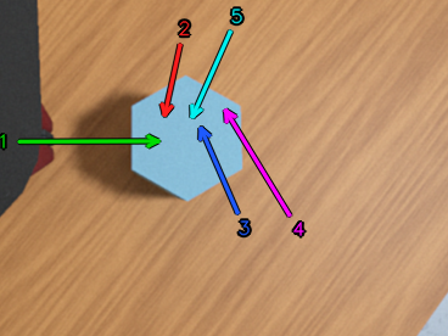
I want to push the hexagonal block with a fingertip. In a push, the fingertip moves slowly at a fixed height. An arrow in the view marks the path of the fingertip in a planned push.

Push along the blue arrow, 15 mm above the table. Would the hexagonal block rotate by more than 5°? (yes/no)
yes
